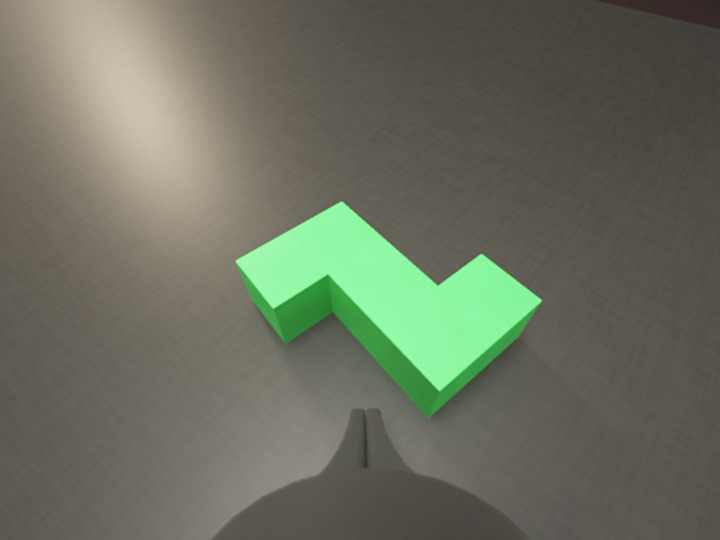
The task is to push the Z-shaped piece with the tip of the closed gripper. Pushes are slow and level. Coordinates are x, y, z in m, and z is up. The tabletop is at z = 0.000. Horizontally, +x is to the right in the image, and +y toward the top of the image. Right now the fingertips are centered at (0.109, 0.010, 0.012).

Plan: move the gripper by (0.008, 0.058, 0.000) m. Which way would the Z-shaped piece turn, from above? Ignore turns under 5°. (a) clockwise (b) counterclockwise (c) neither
b
